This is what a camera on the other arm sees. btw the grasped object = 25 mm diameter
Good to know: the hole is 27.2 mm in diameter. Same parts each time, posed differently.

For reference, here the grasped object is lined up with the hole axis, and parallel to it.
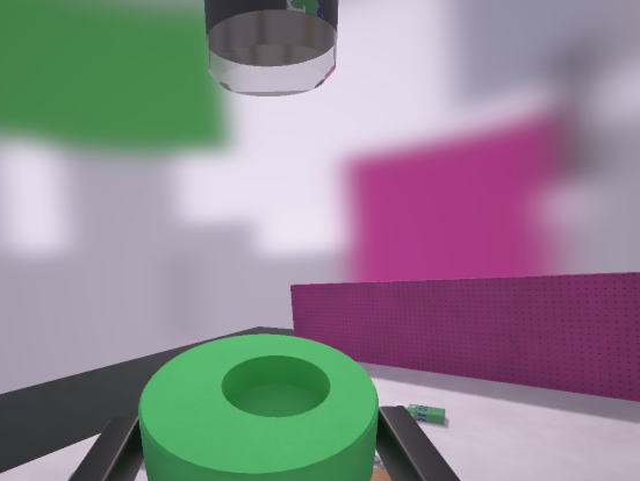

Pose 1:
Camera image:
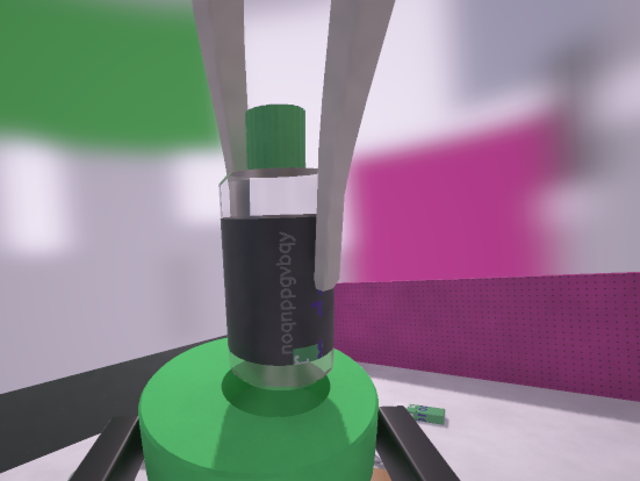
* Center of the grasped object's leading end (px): [281, 367]
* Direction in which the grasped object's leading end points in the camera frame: [0.03, 0.98, 0.21]

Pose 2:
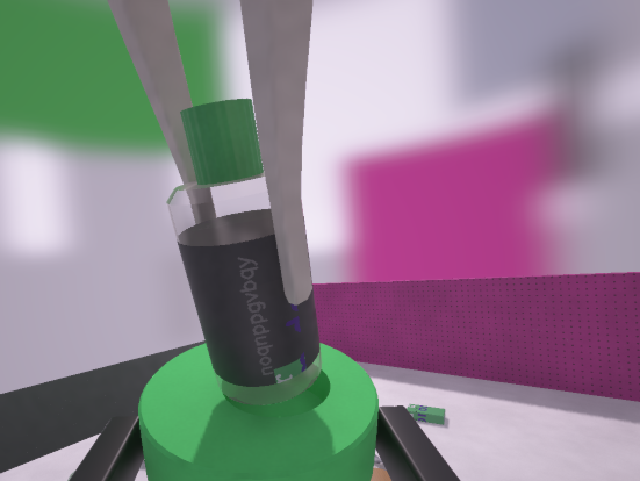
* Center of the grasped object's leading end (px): [270, 371]
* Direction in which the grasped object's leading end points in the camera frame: [0.17, 0.91, 0.38]

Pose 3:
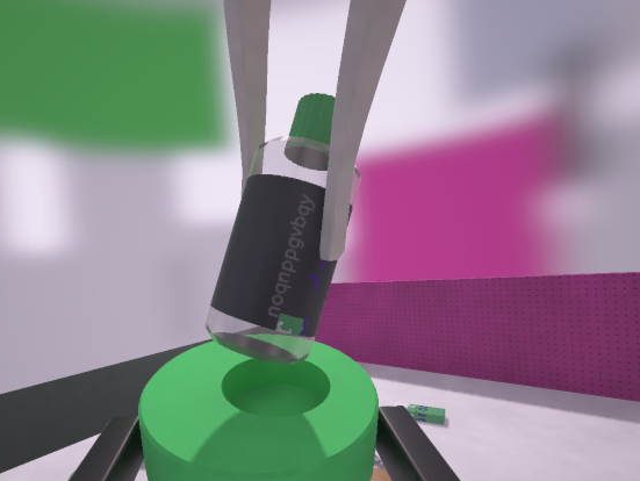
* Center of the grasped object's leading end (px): [254, 347]
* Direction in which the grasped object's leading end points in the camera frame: [-0.28, 0.96, 0.00]

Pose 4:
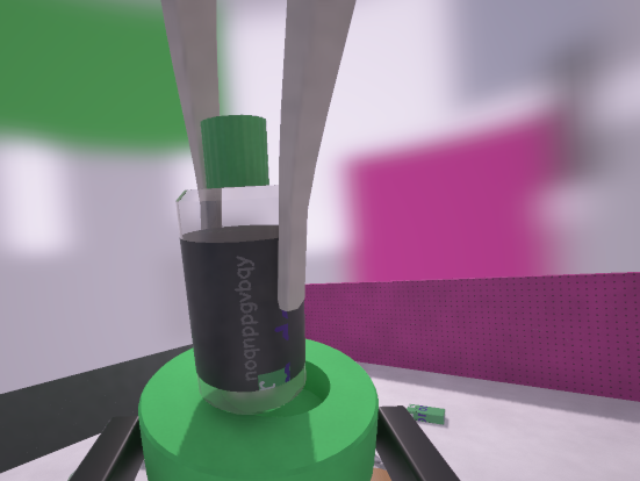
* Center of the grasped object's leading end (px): [252, 385]
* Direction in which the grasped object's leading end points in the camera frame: [0.05, 0.96, 0.27]

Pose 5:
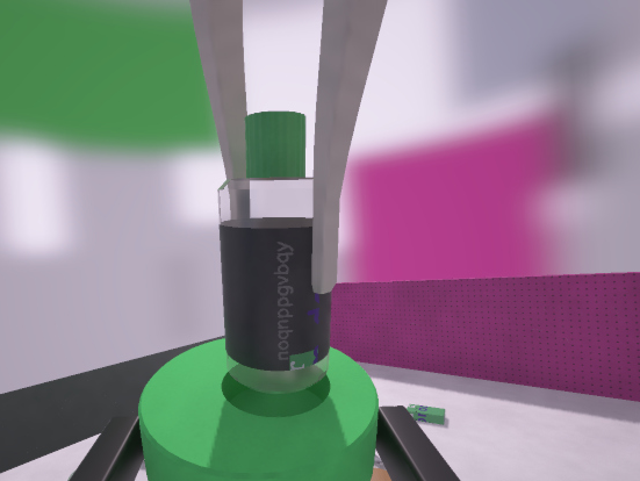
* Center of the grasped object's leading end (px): [277, 368]
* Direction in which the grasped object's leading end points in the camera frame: [0.02, 0.97, 0.26]
